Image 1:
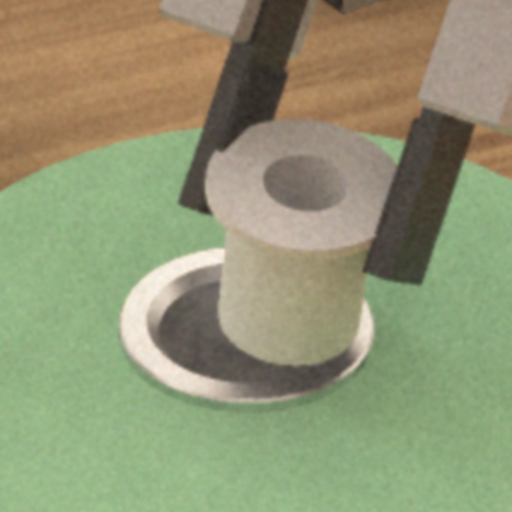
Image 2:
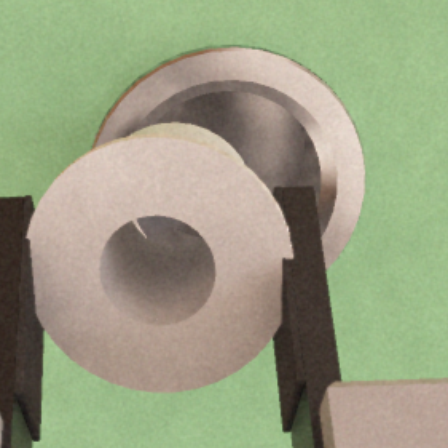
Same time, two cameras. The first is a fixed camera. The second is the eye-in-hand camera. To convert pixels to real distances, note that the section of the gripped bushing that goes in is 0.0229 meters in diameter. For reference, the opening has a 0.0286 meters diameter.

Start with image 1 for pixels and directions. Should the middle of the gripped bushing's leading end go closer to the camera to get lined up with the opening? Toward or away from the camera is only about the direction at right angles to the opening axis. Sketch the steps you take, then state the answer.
Image 1: leading end at (289, 315), opening at (247, 320)
Image 2: leading end at (174, 202), opening at (226, 191)
Let g be the gap along the axis, d the offset away from image 1's camera, and s the offset to the right in image 1
s ≈ 6.8 mm
In image 1 it looks 1.0 mm out along the axis: 0.8 g + 0.61 d = 1.0
In image 2 it looks -0.4 mm out along the axis: 0.33 g + 0.91 d + 0.25 s = -0.4
Solving: g = 4.2 mm, d = -3.8 mm
Answer: No
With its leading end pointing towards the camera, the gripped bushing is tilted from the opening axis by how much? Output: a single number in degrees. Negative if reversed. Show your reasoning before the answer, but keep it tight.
Leading end at (289, 315)
20 mm back along its center line: (300, 222)
If it were straight, that would be at (293, 214)
The difference has a component of 7.6 px closer to the camera
At about 3.69 px/mm, that's 7.6 / 3.69 = 2.1 mm
Its back end leans asin(2.1 / 20) = 6° that way, so its leading end points farther from the camera
Answer: -6
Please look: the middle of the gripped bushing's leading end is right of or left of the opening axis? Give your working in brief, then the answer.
Leading end at (289, 315), opening at (247, 320)
Gap along the axis ≈ 4.3 mm
Pushed straight in, it lands at (288, 336)
Its miss has a component of 42.1 px right
Scale that way ≈ 6.19 px/mm
Offset = 42.1 / 6.19 = 6.8 mm
Answer: Right
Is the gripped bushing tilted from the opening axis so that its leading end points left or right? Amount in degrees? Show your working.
Leading end at (289, 315)
20 mm back along its center line: (300, 222)
If it were straight, that would be at (293, 214)
The difference has a component of 7.4 px right
At about 6.37 px/mm, that's 7.4 / 6.37 = 1.2 mm
Its back end leans asin(1.2 / 20) = 3° that way, so its leading end points left
Answer: 3° left
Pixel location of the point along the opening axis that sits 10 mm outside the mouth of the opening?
(248, 271)
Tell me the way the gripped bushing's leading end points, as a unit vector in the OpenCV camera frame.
[-0.13, 0.78, 0.61]
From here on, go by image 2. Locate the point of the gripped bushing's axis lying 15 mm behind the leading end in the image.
(166, 235)
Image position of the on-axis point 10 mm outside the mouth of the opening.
(232, 214)
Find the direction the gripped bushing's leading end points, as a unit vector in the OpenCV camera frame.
[0.09, -0.36, 0.93]
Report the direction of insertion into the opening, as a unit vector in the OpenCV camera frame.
[-0.01, -0.41, 0.91]
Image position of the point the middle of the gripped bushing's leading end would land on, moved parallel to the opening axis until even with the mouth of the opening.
(173, 192)
